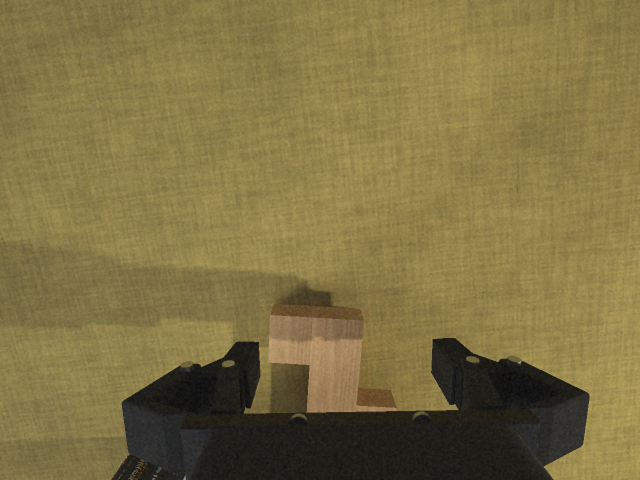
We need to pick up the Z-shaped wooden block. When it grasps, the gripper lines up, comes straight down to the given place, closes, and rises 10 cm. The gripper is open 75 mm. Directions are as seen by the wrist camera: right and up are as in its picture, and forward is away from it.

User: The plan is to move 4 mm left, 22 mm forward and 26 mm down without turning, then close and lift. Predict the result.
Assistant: The fingers miss it, and close on air.

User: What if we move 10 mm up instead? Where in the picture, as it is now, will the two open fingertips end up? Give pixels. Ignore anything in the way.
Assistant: [259, 334] and [431, 331]

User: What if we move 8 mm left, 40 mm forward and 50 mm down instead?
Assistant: [257, 424] and [393, 421]

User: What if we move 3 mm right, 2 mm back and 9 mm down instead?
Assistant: [266, 380] and [440, 377]
